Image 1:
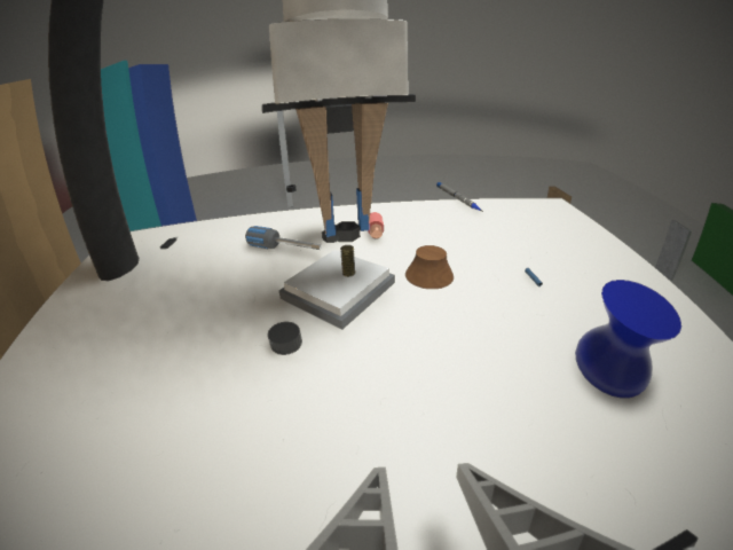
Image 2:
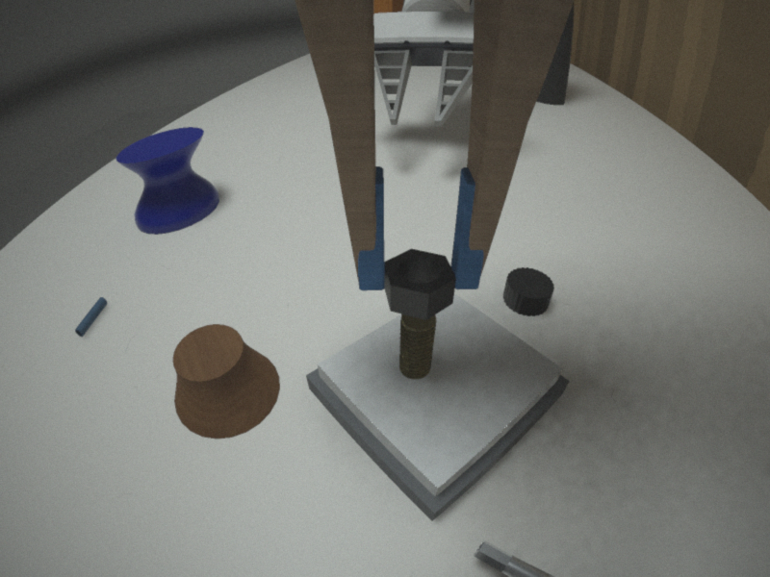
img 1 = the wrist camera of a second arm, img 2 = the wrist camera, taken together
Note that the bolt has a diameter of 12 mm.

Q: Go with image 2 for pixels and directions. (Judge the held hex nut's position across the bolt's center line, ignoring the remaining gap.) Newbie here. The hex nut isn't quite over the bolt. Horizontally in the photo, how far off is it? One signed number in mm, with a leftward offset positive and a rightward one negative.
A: +0.7 mm
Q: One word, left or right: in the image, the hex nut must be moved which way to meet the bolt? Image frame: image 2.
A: right
